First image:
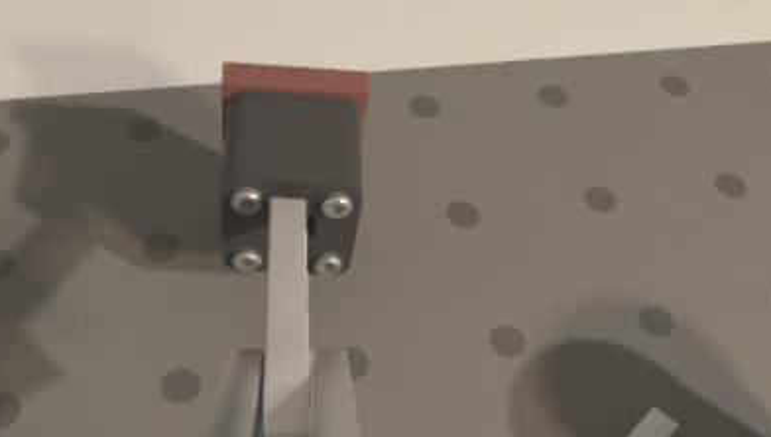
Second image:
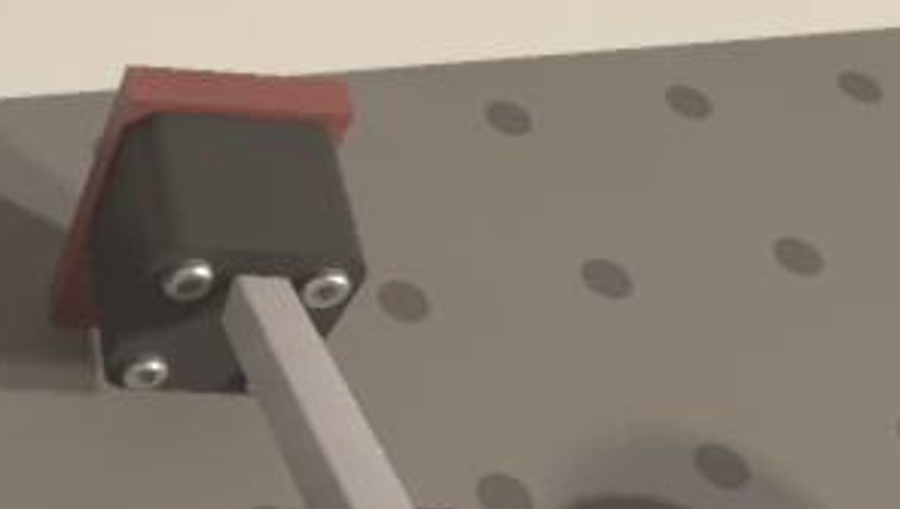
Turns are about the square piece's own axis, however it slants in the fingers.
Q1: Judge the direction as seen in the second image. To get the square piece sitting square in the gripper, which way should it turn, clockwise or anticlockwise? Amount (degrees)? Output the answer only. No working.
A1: Anticlockwise, 5 degrees
